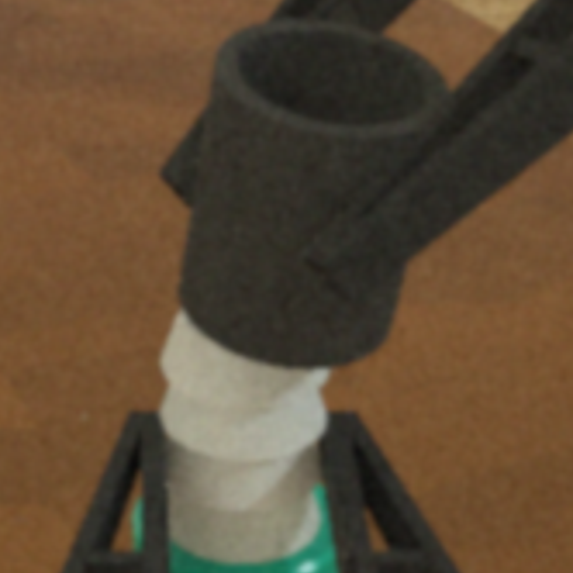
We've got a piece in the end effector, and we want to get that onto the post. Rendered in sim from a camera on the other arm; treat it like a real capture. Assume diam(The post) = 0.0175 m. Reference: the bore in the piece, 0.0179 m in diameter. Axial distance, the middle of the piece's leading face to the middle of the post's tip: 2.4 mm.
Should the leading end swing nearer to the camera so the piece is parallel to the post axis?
yes
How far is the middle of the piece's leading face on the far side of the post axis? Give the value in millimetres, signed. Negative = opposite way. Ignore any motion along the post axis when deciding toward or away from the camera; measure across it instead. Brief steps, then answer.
Leading end at (284, 304), post at (247, 312)
Gap along the axis ≈ 2.4 mm
Pushed straight on, it lands at (283, 325)
Its miss has a component of 11.4 px nearer to the camera
Scale that way ≈ 4.79 px/mm
Offset = 11.4 / 4.79 = 2.4 mm
Answer: -2.4
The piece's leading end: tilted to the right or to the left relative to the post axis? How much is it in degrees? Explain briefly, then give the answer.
Leading end at (284, 304)
20 mm back along its center line: (320, 133)
If it were straight, that would be at (294, 120)
The difference has a component of 26.7 px to the right
At about 10.62 px/mm, that's 26.7 / 10.62 = 2.5 mm
Its rear end leans asin(2.5 / 20) = 7° that way, so its leading end points to the left
Answer: left, 7 degrees
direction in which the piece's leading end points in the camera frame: [-0.12, 0.79, 0.60]
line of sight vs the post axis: 61 degrees
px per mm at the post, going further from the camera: 4.7
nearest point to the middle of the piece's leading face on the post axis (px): (247, 291)
